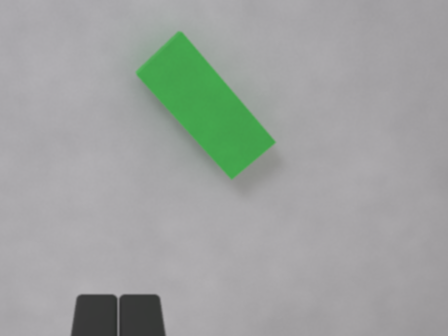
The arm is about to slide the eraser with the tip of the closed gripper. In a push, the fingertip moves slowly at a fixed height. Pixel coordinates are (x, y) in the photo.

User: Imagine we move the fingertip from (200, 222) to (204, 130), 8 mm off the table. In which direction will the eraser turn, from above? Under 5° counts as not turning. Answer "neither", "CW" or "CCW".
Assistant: CCW
